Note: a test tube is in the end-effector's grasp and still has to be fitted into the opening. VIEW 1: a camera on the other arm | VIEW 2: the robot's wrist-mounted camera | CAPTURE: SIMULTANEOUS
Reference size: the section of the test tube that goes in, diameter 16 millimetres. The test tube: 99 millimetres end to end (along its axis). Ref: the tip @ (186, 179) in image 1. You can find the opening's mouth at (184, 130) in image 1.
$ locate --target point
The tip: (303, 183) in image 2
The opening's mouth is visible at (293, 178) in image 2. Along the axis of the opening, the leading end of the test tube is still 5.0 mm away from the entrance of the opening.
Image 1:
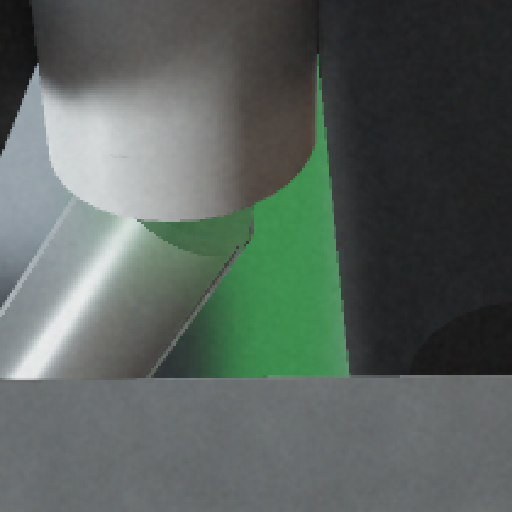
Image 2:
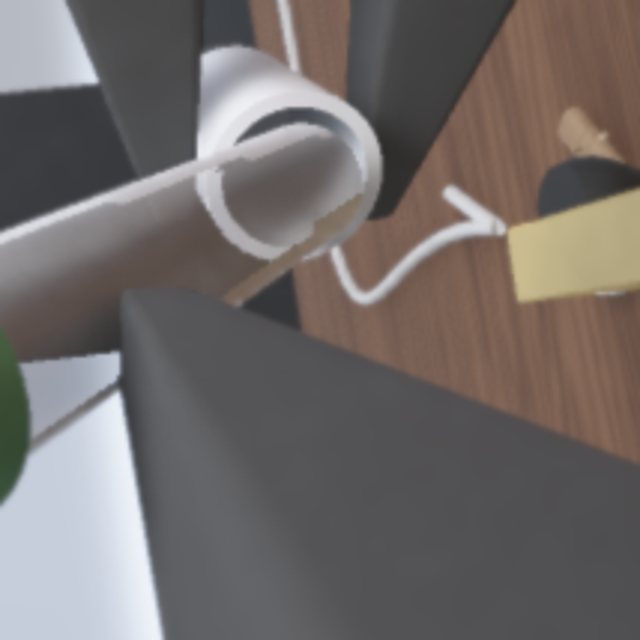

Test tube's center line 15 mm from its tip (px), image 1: (109, 292)
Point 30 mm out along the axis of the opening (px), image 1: (196, 370)
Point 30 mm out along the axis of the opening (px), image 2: (359, 245)
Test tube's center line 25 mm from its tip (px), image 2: (234, 220)
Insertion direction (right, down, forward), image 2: [-0.02, -0.36, 0.93]
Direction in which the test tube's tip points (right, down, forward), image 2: [0.52, -0.26, 0.82]
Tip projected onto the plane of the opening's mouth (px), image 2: (294, 174)
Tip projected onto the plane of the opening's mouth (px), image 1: (183, 134)
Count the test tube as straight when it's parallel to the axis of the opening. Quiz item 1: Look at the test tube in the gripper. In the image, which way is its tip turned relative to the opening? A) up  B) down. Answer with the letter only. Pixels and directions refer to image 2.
B
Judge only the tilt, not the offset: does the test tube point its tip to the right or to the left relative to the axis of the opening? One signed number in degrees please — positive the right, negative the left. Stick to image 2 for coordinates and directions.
+32
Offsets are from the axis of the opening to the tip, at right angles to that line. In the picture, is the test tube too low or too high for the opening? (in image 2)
It's too high in the picture.
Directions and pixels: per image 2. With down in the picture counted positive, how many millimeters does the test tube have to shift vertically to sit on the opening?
0.6 mm
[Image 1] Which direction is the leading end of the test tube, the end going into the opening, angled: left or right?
right
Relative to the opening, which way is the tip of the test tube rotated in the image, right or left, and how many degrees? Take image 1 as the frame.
Right, 32 degrees
